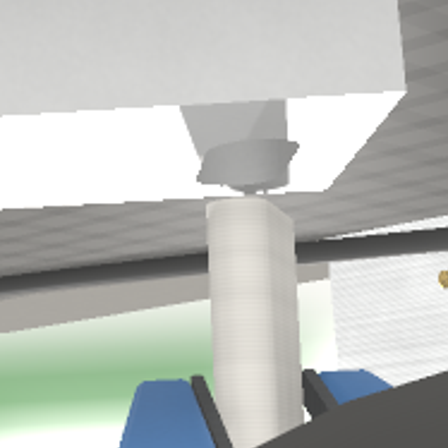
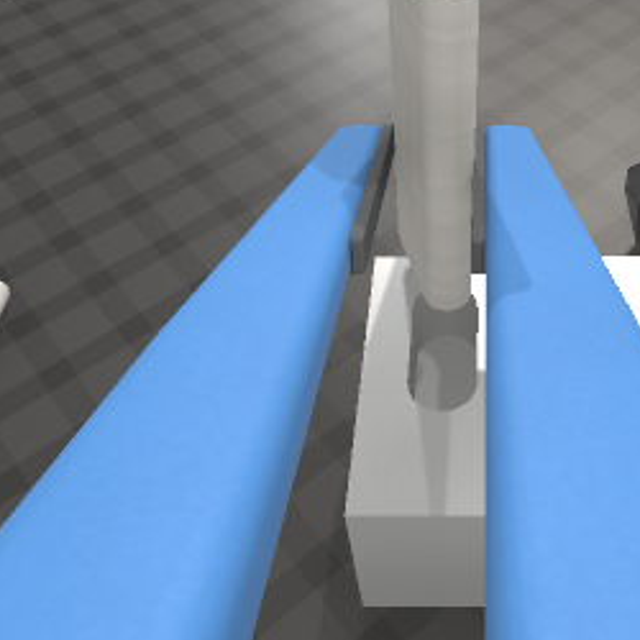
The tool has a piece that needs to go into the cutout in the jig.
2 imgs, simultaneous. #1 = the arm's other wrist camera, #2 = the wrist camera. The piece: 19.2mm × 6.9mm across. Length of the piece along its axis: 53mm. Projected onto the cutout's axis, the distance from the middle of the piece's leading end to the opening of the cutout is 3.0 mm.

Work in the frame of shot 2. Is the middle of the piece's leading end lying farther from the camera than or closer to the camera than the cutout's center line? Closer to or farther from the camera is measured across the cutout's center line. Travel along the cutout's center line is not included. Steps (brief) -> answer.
Shot 2: tip at (433, 261), cutout at (444, 343)
Shot 1: tip at (251, 213), cutout at (245, 163)
Let g be the gap along the axis, d the offset away from shot 2's camera, and s the offset to the right in shot 2
s ≈ -0.9 mm
In shot 2 it looks 12.1 mm out along the axis: 0.59 g + 0.81 d = 12.1
In shot 1 it looks 5.7 mm out along the axis: 0.98 g + 0.22 d - 0.01 s = 5.7
Solving: g = 2.9 mm, d = 12.8 mm
=> farther
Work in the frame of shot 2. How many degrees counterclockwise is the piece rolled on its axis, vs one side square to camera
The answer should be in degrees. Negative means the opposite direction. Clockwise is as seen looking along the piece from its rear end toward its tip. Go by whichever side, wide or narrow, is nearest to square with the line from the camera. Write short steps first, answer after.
Across its tip, its midline runs from (411, 267) to (455, 255)
Square to the camera, that would run from (410, 261) to (456, 260)
So it's rolled about 18° counterclockwise
=> +18
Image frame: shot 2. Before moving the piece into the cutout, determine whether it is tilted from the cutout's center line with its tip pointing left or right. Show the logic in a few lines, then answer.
Tip at (433, 261)
30 mm back along its center line: (431, 107)
If it were straight, that would be at (425, 107)
The difference has a component of 6.7 px right
At about 7.74 px/mm, that's 6.7 / 7.74 = 0.9 mm
Its rear end leans asin(0.9 / 30) = 2° that way, so its tip points left
=> left
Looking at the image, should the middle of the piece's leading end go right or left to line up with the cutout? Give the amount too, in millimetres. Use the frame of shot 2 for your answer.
right, 0.9 mm
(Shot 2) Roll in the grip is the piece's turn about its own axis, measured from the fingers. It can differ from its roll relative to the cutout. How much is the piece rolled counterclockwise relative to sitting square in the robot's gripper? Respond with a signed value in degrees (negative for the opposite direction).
+21
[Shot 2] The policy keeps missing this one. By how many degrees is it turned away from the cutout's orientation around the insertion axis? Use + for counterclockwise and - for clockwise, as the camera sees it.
21°
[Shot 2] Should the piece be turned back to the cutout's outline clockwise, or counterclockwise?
clockwise
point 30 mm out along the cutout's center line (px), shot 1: (268, 447)
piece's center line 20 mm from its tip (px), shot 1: (259, 387)
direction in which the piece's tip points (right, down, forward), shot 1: [-0.02, -0.99, 0.16]
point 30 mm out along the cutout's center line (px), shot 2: (436, 193)
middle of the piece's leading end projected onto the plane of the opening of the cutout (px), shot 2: (434, 274)
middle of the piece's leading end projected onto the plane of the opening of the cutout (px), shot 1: (249, 188)
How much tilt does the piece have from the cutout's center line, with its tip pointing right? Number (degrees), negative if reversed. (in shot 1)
+2
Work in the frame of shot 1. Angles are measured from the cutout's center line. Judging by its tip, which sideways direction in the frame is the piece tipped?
Right
